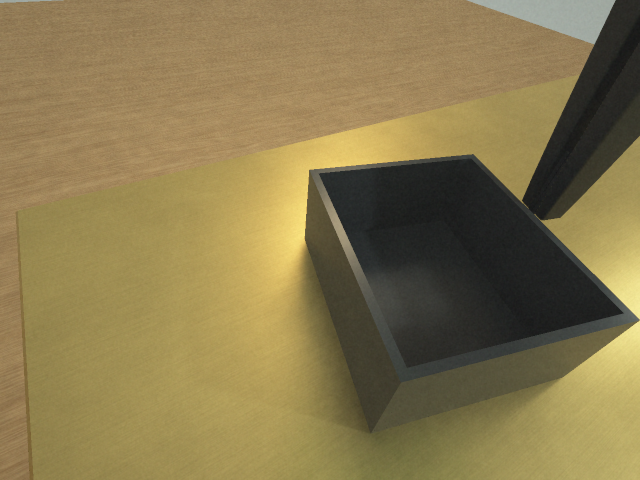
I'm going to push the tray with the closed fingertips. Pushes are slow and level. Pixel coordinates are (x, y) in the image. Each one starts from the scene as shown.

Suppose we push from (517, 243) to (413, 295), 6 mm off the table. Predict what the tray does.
It slides along with almost no turn.

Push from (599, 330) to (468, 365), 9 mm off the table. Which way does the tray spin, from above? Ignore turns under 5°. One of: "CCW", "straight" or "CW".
CW

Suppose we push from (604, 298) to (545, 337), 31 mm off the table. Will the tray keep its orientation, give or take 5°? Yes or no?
No

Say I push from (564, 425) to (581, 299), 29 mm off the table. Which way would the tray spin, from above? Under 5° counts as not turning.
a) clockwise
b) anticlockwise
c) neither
b

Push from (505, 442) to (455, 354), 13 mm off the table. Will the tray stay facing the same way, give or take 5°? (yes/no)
yes

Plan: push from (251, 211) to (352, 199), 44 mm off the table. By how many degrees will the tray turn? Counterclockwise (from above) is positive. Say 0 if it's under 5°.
-12

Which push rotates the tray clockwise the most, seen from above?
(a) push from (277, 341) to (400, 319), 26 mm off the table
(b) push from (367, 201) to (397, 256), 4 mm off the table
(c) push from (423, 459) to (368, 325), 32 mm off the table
(c)

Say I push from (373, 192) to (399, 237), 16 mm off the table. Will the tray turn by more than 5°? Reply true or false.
false

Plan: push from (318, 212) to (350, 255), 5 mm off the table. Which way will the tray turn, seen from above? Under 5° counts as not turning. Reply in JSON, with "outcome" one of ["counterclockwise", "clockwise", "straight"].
{"outcome": "counterclockwise"}

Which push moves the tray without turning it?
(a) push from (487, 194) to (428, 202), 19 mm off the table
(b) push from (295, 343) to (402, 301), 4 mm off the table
(b)

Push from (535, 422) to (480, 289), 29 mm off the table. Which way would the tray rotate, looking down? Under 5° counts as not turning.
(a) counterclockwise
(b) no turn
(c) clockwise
a
